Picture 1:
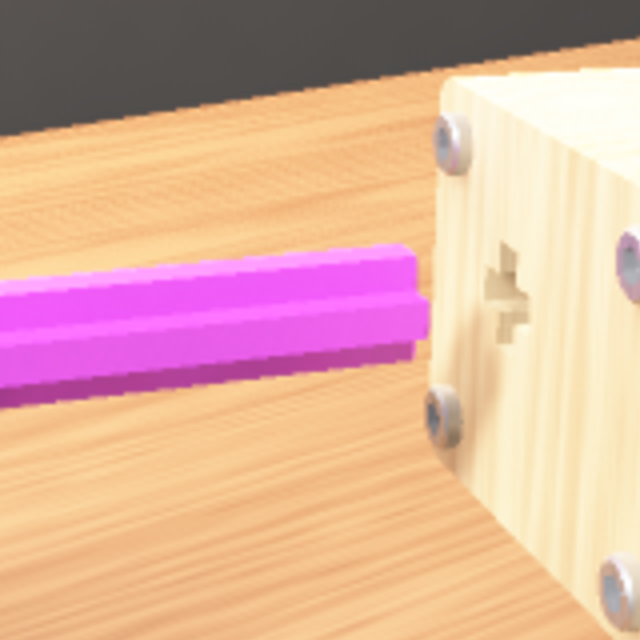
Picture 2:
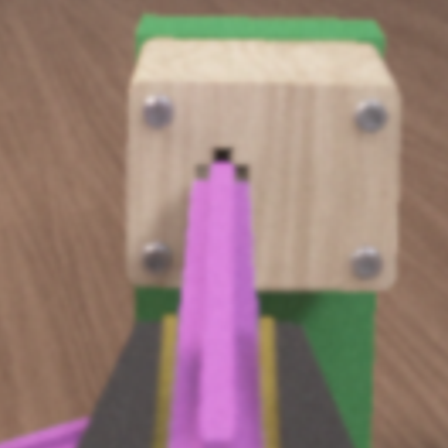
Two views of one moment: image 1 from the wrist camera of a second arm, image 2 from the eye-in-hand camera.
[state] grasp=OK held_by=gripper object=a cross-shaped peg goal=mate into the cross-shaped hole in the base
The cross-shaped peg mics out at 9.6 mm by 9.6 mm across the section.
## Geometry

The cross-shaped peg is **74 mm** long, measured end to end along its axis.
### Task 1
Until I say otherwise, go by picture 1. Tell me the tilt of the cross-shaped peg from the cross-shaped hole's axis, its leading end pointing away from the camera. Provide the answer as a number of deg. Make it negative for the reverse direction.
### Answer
0
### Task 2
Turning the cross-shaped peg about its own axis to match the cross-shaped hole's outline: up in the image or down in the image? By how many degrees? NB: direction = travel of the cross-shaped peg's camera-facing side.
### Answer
0 degrees
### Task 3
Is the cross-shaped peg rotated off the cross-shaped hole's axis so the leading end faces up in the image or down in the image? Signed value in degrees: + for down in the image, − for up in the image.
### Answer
0
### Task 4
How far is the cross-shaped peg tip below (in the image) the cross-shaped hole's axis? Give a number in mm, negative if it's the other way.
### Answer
-0.7
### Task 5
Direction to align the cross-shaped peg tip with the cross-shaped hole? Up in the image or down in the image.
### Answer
down
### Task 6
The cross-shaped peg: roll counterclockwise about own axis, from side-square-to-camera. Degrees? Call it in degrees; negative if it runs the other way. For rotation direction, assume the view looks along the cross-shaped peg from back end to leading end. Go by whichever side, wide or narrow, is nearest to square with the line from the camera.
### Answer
-20
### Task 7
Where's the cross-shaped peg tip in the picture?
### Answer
[411, 302]
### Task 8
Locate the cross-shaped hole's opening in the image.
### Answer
[506, 299]
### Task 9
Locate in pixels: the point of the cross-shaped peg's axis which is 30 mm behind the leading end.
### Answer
[69, 338]
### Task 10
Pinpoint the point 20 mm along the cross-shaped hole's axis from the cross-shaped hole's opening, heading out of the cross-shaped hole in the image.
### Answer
[292, 322]
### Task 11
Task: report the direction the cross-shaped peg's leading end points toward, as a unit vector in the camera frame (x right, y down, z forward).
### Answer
[0.91, -0.05, 0.41]
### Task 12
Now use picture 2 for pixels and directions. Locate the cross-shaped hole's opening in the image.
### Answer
[222, 174]
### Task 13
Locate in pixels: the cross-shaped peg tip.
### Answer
[221, 190]
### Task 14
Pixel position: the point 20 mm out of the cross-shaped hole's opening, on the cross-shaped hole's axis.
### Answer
[221, 221]
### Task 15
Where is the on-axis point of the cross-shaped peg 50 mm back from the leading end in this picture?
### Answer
[218, 351]
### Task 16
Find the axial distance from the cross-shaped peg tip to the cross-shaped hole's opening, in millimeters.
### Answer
9.1 mm
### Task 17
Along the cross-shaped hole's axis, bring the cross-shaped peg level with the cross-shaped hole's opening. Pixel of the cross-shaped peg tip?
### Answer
[221, 171]
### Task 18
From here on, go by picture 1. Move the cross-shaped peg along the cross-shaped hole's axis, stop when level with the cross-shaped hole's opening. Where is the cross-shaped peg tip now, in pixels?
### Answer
[506, 292]
